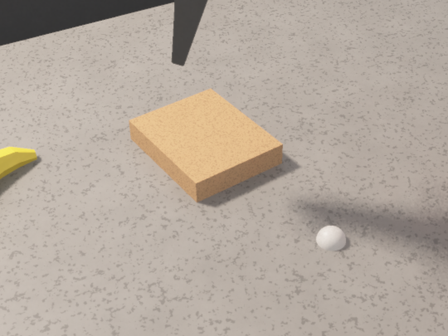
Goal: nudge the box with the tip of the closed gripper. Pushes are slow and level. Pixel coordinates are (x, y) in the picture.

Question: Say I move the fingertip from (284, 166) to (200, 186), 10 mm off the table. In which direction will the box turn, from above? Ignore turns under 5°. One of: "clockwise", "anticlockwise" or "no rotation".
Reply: clockwise
